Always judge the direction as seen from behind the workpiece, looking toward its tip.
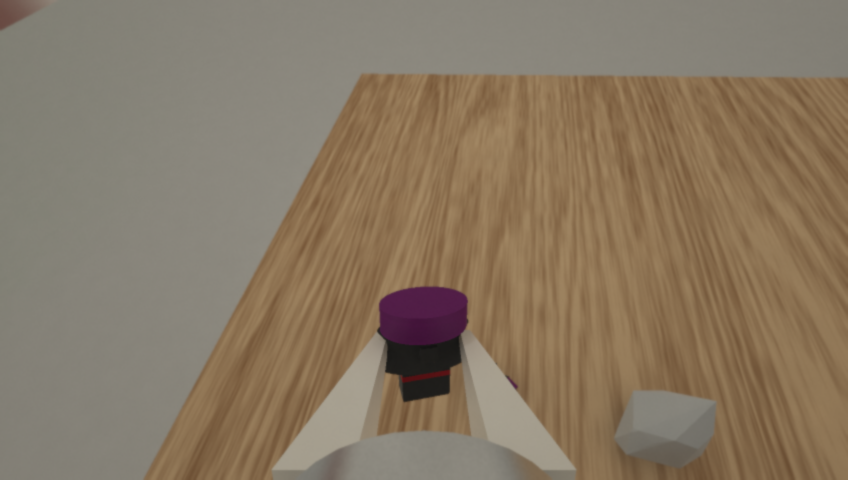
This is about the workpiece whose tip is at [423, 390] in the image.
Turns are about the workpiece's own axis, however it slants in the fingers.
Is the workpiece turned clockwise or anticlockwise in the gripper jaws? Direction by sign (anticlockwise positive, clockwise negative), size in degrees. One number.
14.0
